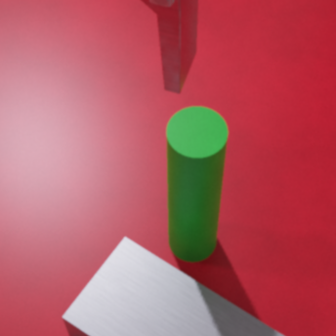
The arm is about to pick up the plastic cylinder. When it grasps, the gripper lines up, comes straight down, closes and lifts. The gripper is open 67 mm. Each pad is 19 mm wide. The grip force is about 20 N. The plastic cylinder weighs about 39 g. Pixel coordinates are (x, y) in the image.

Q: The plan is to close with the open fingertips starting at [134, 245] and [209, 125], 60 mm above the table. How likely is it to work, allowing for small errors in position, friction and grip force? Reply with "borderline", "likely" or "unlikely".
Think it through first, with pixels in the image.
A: Way in: clear.
The fingers overlap it by 37 mm from their tips.
Width at the pads: 25 mm
Once gripped, the pads press on it head-on.
Weight: about 39 g
Center of mass: [194, 192], 6 mm horizontally from the middle of where it's gripped
The pads can hold that.
Answer: likely
